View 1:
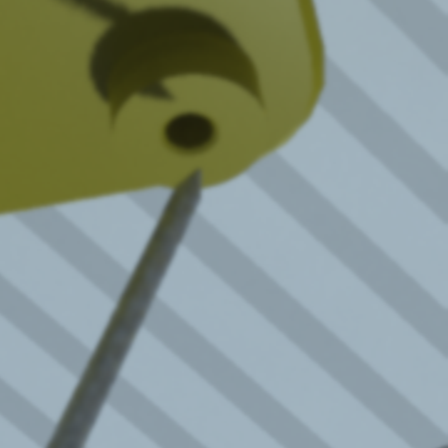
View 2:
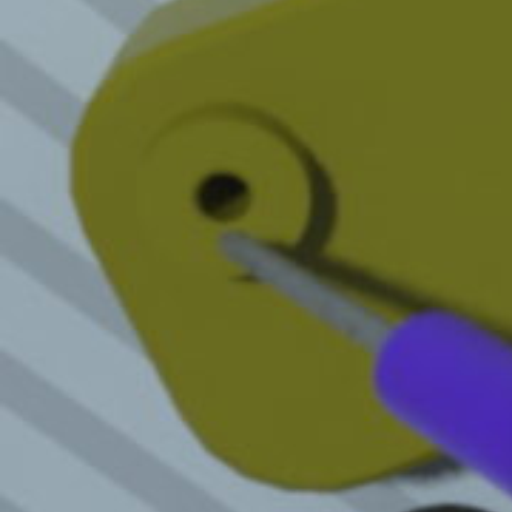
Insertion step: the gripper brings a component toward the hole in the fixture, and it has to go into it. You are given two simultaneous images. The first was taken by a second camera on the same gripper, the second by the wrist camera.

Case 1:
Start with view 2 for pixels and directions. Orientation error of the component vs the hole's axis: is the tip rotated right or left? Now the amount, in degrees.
21 deg left

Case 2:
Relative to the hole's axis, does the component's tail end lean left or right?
Right
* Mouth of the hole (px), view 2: x=224, y=199
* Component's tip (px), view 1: x=199, y=169
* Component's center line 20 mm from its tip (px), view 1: x=123, y=326
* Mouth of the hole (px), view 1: x=189, y=133

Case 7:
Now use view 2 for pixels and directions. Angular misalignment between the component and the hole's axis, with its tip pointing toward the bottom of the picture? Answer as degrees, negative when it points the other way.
0
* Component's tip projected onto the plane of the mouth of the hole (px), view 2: x=225, y=214
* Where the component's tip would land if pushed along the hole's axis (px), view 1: x=191, y=122
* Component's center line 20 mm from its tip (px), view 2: x=318, y=297
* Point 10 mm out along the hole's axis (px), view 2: x=215, y=232
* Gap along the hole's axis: 6.2 mm
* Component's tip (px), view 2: x=221, y=235

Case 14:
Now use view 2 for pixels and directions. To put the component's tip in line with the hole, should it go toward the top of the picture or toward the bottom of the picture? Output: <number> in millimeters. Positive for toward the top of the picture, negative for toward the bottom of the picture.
+1.3

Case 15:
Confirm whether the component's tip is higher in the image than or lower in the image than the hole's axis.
Lower
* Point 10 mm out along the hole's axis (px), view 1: x=202, y=211

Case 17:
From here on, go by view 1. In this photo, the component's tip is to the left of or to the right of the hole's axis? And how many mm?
0.3 mm right
